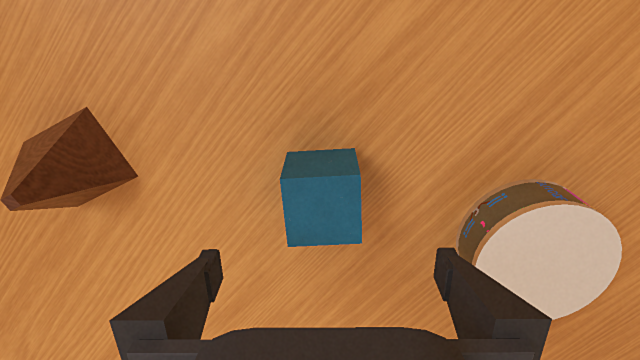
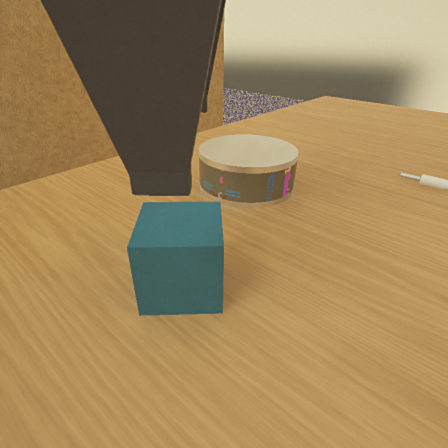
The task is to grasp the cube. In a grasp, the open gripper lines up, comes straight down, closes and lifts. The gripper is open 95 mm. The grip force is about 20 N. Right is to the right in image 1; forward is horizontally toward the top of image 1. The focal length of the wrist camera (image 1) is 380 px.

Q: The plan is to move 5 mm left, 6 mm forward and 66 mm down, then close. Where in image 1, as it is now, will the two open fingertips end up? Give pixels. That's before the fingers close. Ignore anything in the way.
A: (239, 189) and (398, 188)

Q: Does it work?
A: Yes
